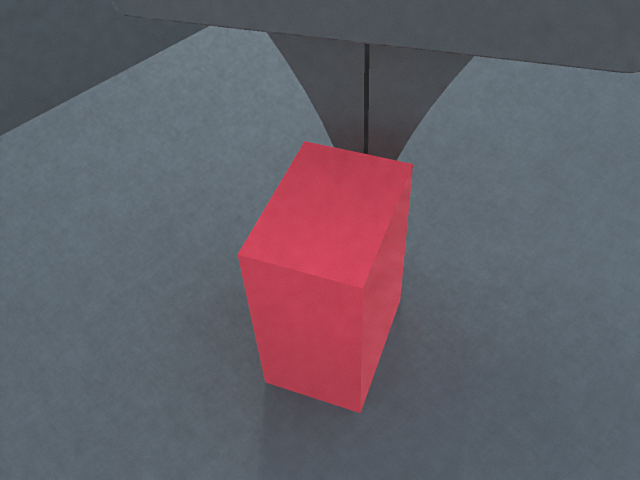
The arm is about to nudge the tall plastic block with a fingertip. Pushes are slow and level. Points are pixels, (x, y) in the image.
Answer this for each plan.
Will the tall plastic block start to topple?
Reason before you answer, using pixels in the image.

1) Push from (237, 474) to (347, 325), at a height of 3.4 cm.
Center of mass: (333, 281)
The push is 3.4 cm up, and the edge of the base is 2.4 cm past the center of mass.
Tipping takes table friction over about 0.7, and most tables have less.
Answer: No
